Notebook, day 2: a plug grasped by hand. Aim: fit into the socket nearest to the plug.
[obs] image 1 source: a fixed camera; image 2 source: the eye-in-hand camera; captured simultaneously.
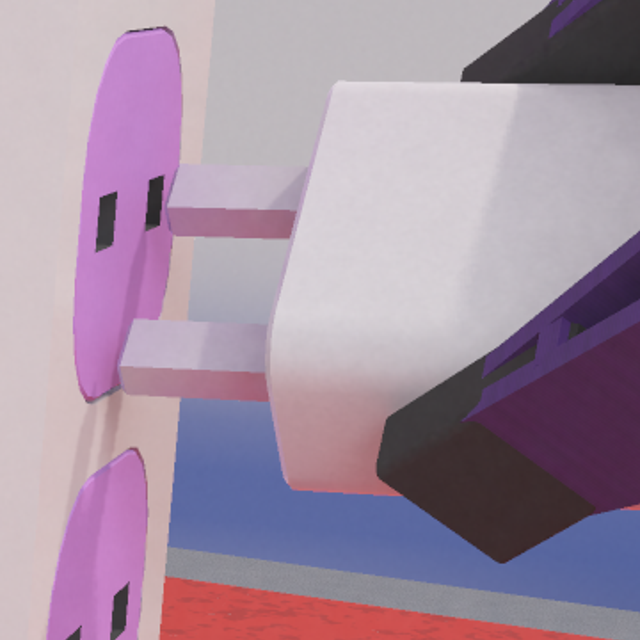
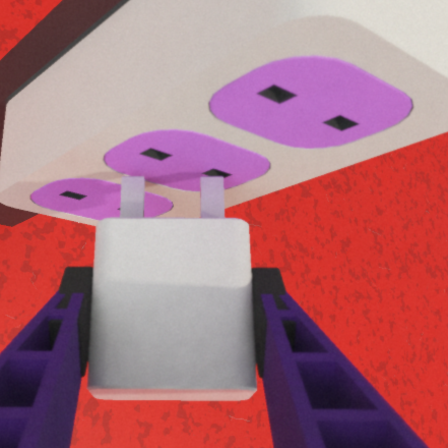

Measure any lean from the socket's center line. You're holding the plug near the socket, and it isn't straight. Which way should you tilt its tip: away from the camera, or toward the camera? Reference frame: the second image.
toward

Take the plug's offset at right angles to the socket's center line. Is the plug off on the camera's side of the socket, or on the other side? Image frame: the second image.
the other side

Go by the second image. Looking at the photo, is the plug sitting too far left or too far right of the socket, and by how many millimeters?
Too far left, 4.2 mm

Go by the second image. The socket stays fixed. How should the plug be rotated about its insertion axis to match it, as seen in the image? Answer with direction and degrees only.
clockwise 39 degrees
